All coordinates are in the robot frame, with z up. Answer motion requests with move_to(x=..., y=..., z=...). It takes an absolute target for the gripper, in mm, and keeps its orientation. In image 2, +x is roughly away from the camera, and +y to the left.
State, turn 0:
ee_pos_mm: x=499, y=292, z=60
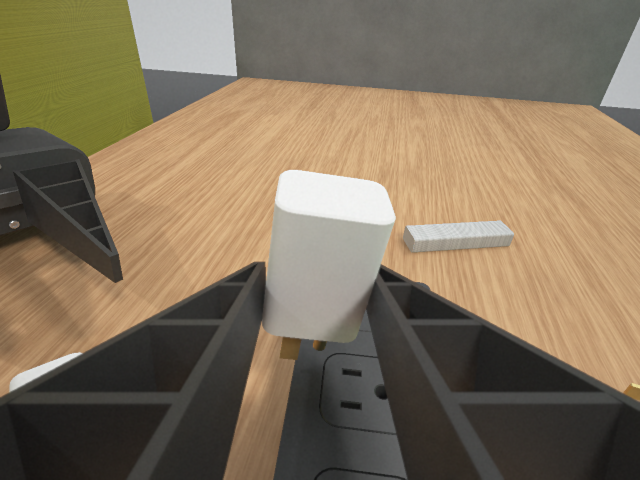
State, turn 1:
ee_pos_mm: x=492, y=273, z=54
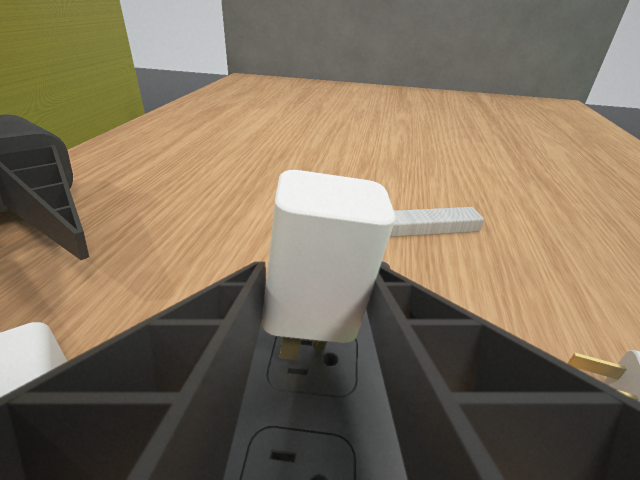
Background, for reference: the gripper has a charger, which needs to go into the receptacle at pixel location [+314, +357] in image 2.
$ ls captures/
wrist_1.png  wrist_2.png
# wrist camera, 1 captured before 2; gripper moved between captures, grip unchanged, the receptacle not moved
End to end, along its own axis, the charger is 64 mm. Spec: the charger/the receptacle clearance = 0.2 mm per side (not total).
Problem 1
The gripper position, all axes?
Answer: x=492, y=273, z=54
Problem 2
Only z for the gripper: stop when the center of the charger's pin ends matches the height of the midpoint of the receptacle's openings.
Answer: move_to(x=492, y=273, z=52)
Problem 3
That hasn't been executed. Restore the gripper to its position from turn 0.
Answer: move_to(x=499, y=292, z=60)
